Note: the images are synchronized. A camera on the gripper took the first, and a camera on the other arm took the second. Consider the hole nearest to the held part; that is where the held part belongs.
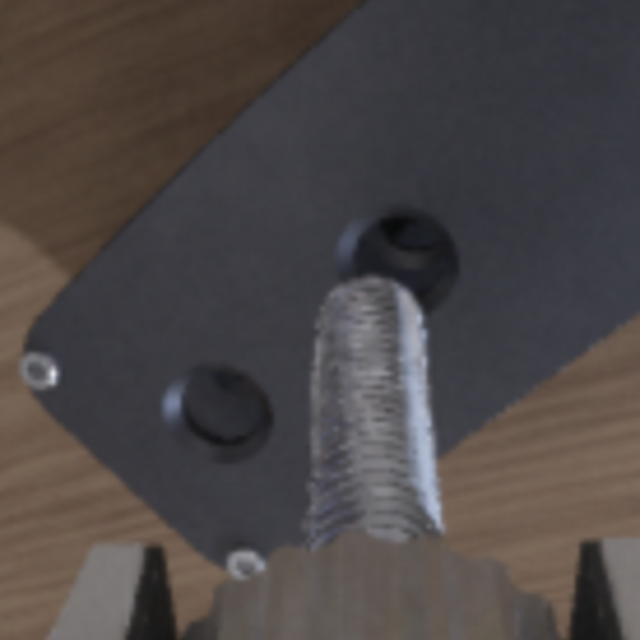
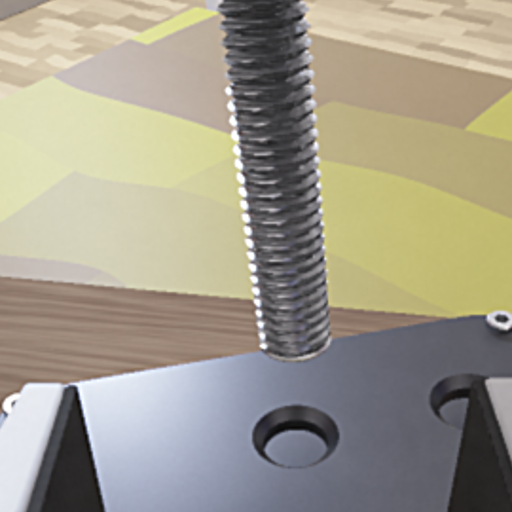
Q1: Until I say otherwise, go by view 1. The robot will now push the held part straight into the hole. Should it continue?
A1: Not yet. Tilt the held part's rear end 9 degrees left and 3 degrees towards the camera, pivoting on its leading end. Move the held part 0.9 mm right. Then slide it straight in.
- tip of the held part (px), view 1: [370, 321]
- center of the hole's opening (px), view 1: [397, 263]
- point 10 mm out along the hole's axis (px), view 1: [388, 288]
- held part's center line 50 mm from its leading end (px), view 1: [373, 612]
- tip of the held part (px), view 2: [295, 344]
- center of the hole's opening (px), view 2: [295, 435]
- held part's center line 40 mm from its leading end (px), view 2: [270, 89]
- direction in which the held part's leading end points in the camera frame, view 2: [0.09, 0.79, 0.61]
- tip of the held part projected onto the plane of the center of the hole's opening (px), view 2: [298, 438]
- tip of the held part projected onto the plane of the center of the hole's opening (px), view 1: [390, 261]

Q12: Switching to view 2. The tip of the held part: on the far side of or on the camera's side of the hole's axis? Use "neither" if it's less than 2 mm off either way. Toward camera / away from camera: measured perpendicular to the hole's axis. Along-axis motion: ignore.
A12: neither
